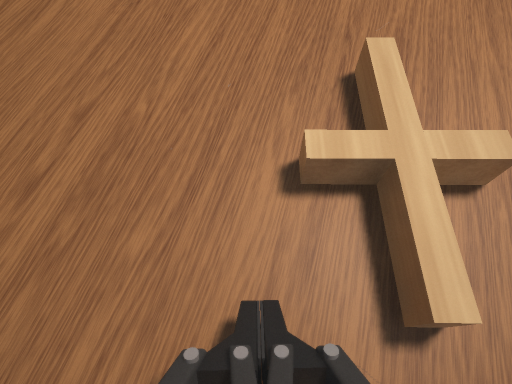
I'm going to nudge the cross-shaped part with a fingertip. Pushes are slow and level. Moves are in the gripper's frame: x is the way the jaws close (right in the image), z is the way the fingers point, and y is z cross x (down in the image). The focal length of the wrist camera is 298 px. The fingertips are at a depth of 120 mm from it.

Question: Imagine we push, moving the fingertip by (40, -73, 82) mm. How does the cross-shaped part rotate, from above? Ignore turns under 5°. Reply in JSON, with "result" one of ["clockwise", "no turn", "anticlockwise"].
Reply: {"result": "clockwise"}

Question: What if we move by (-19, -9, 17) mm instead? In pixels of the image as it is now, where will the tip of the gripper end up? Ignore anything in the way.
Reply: (216, 276)

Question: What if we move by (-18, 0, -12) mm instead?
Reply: (211, 347)
